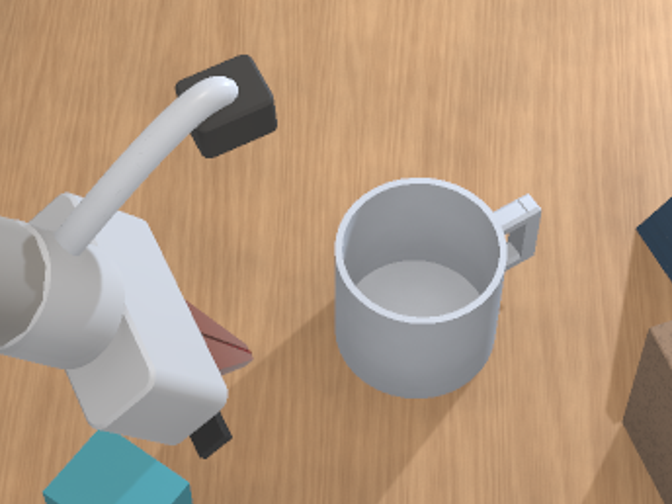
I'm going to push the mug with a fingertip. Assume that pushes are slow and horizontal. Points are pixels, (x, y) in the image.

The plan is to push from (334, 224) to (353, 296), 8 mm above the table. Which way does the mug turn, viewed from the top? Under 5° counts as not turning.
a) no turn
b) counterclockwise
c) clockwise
b
